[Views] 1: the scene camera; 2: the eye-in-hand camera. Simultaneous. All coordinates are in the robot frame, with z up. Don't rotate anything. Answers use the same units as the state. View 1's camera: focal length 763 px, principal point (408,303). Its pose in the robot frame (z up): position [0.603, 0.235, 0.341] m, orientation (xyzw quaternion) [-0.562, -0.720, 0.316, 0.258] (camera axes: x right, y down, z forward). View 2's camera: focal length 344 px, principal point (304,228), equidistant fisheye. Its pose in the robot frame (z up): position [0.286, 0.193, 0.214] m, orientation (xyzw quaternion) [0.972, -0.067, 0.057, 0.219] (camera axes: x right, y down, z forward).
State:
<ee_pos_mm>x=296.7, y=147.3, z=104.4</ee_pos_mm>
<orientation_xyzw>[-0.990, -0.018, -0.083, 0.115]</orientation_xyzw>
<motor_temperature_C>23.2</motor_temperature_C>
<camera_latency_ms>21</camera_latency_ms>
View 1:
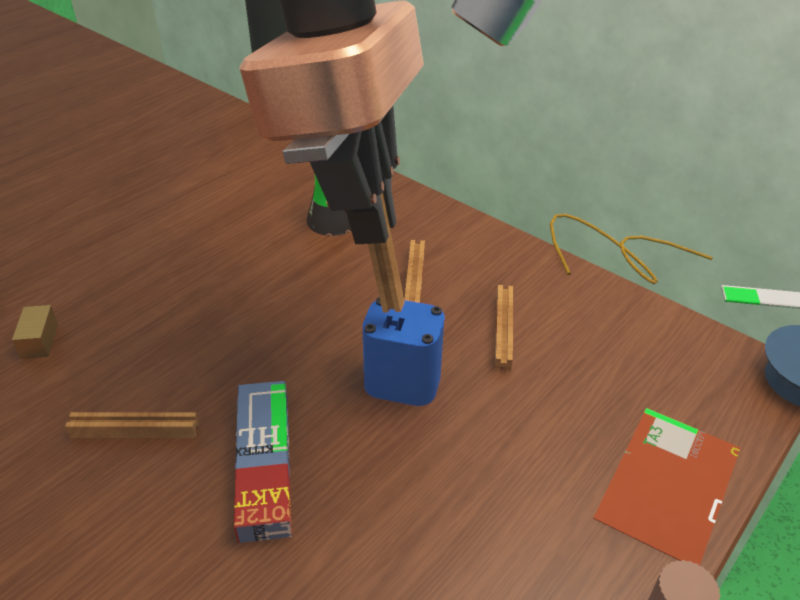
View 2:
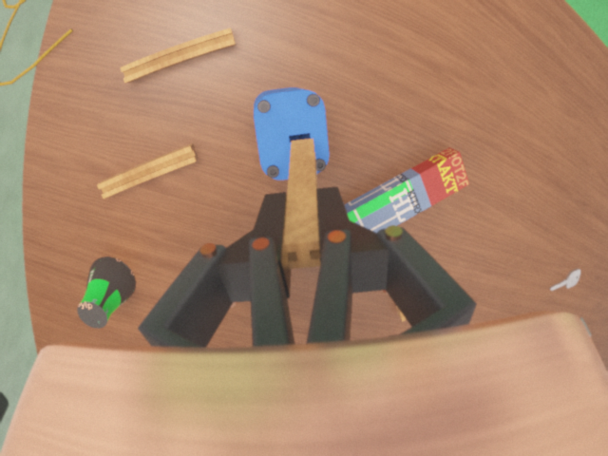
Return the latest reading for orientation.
[-0.990, -0.018, -0.083, 0.115]
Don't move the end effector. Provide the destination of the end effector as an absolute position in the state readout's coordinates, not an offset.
x=296.7, y=147.3, z=104.4
